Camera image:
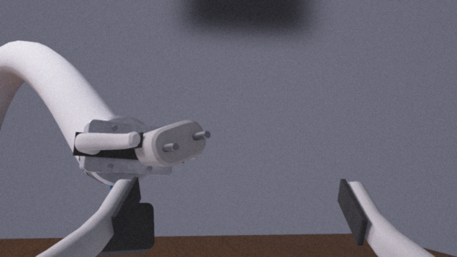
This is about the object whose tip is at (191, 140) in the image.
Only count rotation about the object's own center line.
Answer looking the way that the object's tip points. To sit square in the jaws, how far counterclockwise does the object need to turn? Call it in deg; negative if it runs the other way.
+25.2
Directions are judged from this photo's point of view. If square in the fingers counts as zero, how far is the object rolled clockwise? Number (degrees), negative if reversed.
-25.2
